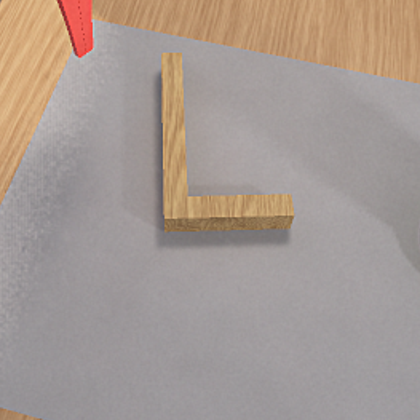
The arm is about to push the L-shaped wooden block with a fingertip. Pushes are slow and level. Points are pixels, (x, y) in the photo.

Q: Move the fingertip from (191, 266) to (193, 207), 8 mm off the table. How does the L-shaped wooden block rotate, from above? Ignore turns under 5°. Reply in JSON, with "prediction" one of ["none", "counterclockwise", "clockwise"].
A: {"prediction": "none"}
